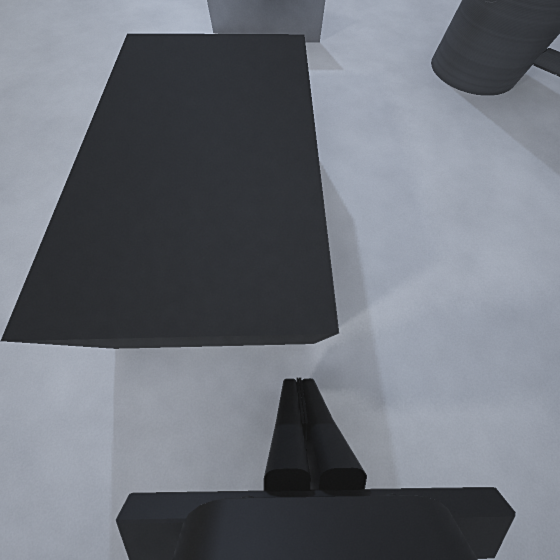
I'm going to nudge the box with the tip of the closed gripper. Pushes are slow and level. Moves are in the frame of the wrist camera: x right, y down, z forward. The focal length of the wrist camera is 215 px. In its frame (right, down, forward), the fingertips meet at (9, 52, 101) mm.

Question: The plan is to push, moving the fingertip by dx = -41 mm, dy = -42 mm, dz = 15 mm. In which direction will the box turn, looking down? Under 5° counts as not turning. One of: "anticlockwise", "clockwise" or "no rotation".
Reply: clockwise
